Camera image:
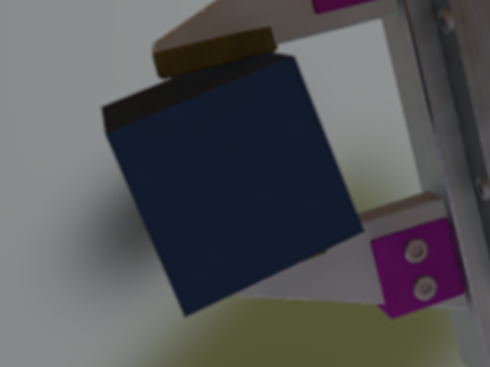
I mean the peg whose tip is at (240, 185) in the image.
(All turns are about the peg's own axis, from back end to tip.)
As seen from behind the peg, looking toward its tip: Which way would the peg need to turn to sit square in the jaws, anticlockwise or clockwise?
Anticlockwise

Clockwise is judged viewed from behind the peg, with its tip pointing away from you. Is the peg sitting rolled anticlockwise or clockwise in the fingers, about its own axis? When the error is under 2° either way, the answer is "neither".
Clockwise

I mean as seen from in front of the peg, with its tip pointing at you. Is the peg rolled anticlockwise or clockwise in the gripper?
Anticlockwise

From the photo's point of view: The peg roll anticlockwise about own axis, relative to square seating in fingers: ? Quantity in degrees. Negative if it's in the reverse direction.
8
